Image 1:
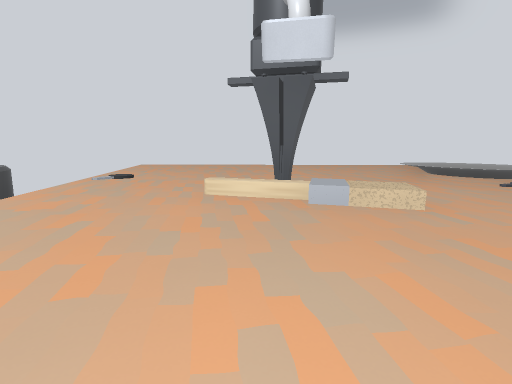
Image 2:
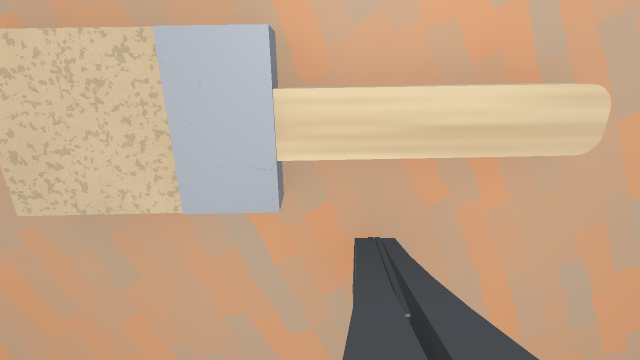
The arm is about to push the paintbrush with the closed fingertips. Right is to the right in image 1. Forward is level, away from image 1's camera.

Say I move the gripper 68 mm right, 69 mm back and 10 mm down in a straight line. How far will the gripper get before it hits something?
About 24 mm
